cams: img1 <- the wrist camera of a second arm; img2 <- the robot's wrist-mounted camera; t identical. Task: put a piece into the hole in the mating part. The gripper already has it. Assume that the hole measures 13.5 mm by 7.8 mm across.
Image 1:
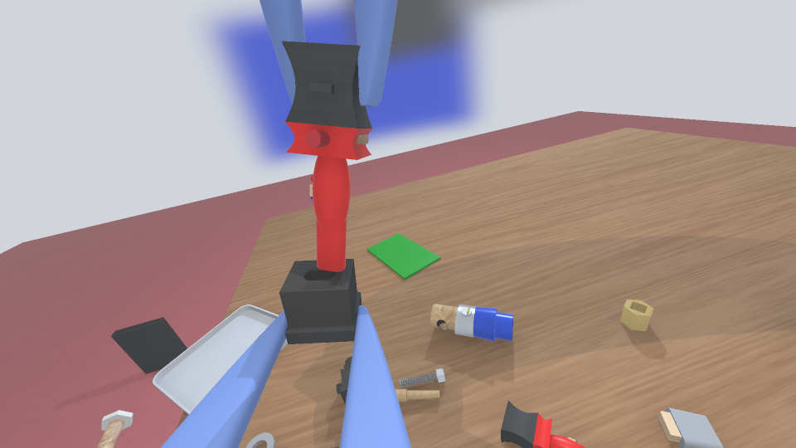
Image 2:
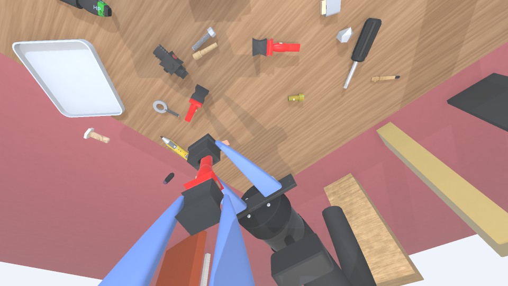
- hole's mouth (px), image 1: (319, 273)
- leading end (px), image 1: (331, 267)
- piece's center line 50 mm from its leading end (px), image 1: (331, 152)
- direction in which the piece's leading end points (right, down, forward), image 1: [-0.09, 0.94, 0.34]
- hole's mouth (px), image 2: (203, 161)
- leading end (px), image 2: (206, 159)
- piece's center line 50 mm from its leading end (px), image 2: (204, 186)
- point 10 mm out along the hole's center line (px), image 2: (203, 167)
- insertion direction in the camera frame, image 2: [-0.17, -0.52, 0.83]
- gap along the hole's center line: 2.2 mm
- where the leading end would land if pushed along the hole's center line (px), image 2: (206, 158)
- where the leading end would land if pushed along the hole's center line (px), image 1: (331, 271)
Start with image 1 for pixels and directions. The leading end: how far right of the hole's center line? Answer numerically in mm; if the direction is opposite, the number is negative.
+5.5
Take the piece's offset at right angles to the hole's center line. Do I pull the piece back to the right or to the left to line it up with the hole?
left
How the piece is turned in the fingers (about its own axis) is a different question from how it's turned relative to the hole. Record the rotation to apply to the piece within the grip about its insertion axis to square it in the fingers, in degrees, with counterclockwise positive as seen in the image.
-23°
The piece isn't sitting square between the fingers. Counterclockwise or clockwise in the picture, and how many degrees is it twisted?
Counterclockwise, 23°
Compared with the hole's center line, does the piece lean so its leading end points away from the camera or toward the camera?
toward
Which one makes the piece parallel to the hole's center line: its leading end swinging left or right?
right
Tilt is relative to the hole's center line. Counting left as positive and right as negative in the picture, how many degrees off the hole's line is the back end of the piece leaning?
-8°
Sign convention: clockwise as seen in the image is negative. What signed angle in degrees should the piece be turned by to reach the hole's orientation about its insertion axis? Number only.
12
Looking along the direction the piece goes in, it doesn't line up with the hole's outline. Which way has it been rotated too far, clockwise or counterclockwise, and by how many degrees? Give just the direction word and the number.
clockwise 12
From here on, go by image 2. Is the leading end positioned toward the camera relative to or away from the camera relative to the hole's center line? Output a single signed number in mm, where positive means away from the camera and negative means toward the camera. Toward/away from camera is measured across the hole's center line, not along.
-4.7
